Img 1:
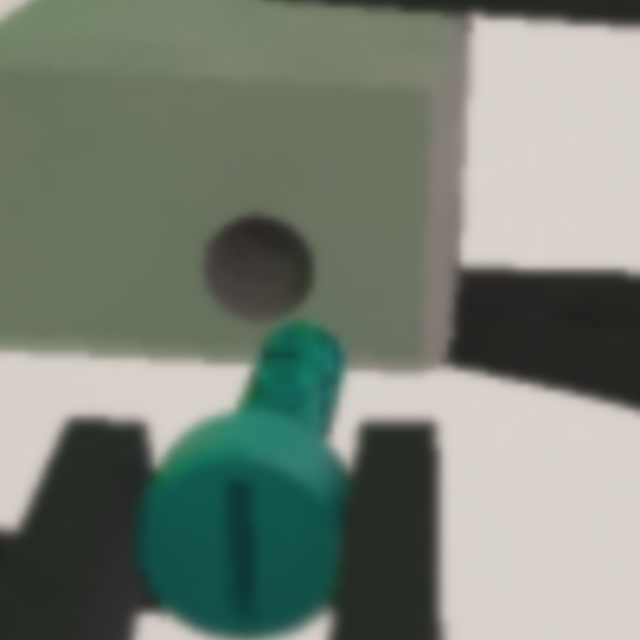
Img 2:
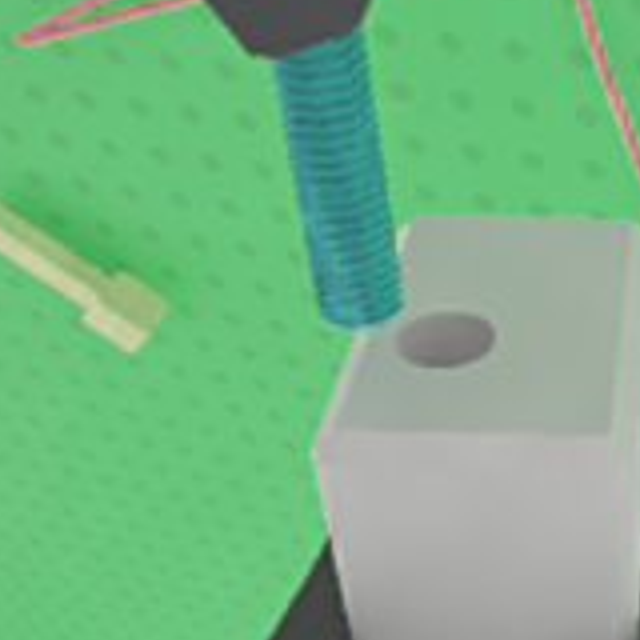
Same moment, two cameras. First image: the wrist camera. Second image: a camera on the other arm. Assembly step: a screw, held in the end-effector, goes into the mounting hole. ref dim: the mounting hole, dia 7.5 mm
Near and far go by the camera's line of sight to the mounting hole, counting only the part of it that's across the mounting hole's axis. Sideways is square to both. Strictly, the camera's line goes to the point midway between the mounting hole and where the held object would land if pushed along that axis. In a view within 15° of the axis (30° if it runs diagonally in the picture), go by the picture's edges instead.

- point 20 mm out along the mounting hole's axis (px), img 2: x=412, y=77
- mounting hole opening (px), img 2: x=445, y=339
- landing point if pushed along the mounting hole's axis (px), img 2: x=372, y=365

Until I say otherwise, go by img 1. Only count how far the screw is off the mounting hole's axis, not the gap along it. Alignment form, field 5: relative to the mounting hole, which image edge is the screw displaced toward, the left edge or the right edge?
Right edge

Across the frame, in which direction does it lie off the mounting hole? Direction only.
right
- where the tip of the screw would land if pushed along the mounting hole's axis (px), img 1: x=310, y=338
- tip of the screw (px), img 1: x=303, y=361

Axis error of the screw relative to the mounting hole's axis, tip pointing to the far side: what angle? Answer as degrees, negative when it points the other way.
0
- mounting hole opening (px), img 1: x=258, y=269
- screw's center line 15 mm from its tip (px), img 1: x=274, y=447
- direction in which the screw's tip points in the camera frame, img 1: [0.03, -0.30, 0.95]

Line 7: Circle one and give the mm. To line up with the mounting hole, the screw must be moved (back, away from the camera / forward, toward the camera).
Forward, toward the camera, 3 mm

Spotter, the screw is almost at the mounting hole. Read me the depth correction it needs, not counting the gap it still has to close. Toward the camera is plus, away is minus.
+3 mm
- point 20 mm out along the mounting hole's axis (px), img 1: x=213, y=369
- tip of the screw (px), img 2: x=362, y=309
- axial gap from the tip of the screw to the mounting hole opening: 5 mm
